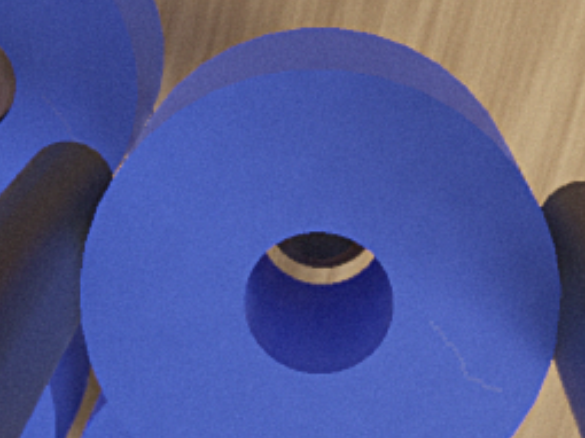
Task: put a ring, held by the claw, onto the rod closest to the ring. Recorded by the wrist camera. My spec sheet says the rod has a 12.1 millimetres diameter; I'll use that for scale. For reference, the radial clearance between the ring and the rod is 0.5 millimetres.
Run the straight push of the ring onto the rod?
Yes. It's lined up and straight, so guide it straight on.
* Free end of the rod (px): [321, 222]
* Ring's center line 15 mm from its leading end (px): [319, 288]
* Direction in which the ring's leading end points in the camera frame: [0.03, -0.13, 0.99]
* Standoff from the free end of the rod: 0 mm
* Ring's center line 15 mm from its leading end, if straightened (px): [316, 288]
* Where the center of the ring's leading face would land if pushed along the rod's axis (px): [321, 222]
